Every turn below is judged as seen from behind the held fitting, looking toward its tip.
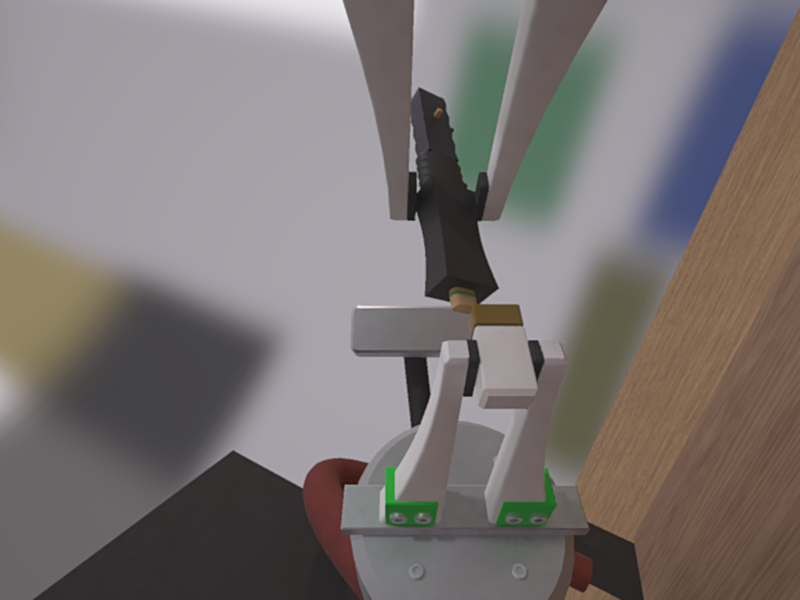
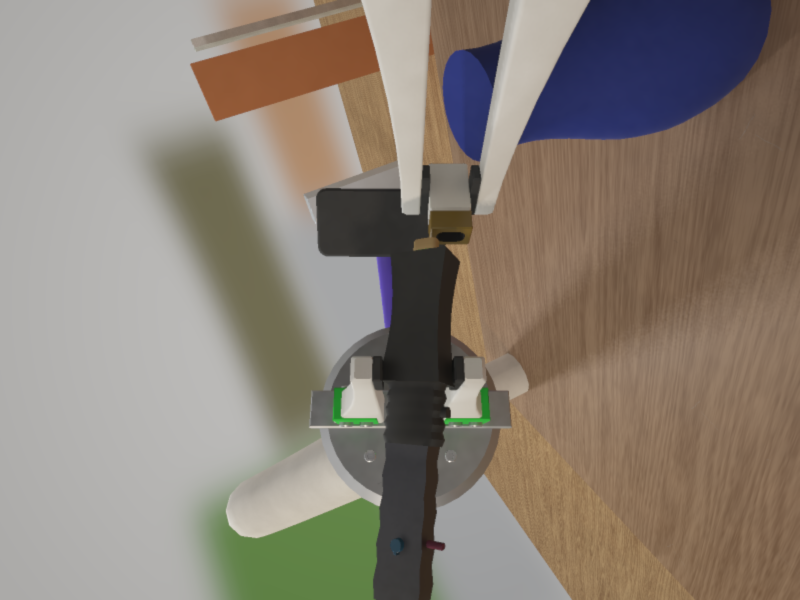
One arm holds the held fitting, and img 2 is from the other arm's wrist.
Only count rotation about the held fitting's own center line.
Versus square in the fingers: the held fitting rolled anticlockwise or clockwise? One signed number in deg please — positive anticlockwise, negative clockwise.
28
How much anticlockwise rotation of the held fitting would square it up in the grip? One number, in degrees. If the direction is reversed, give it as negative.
-28
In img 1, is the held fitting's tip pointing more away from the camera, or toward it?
Toward
